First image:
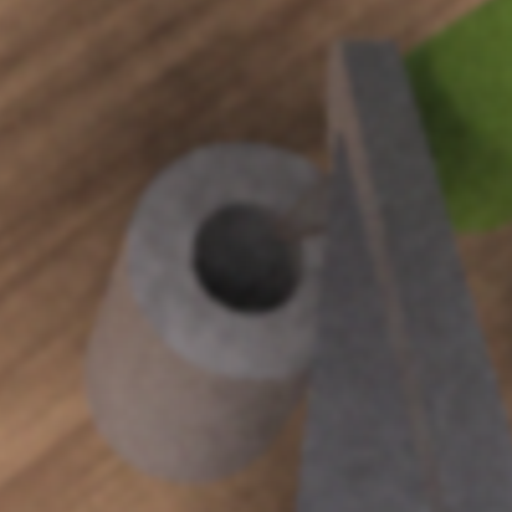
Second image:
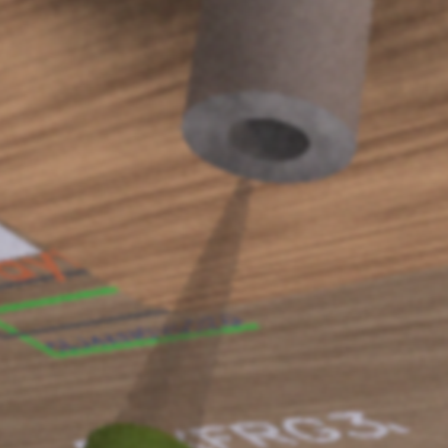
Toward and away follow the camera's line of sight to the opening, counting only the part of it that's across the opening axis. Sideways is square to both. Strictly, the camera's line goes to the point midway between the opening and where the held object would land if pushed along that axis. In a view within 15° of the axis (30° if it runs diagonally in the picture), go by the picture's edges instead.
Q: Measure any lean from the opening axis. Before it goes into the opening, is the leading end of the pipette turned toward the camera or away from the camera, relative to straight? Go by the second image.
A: away

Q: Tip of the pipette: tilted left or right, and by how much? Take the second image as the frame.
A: Right by 9°

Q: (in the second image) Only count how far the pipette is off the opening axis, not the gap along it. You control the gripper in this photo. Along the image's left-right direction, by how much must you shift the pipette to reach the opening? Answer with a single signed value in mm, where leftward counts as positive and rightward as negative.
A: -2 mm
